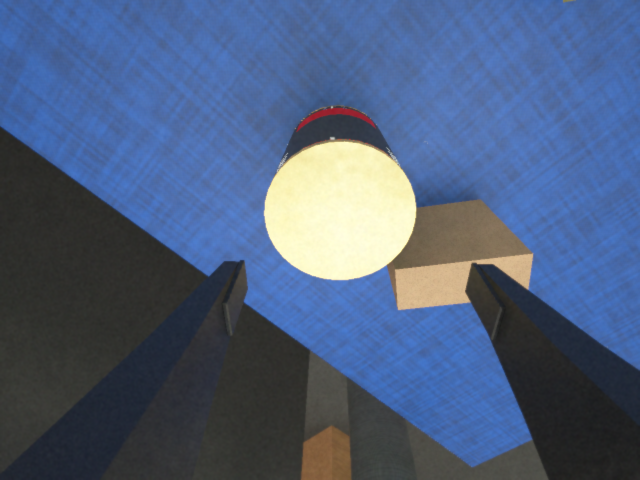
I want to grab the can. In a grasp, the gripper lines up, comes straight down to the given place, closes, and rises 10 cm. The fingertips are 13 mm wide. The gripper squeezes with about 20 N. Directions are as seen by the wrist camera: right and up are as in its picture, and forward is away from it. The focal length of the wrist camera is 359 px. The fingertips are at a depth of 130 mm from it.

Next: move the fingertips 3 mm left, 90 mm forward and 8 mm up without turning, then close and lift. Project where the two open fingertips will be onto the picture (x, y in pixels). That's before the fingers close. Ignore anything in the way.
(271, 247) and (402, 249)

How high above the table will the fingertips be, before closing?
79 mm

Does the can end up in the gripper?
No.

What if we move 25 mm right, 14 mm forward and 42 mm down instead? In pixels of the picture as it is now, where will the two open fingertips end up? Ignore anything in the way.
(315, 375) and (515, 379)

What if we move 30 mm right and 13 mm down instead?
(329, 310) and (552, 313)

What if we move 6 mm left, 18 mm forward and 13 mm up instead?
(241, 240) and (435, 241)

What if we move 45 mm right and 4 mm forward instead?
(367, 273) and (583, 275)

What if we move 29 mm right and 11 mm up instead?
(325, 243) and (547, 245)

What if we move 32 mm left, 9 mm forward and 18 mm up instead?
(169, 227) and (375, 228)

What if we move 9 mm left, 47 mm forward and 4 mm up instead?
(248, 256) and (410, 258)
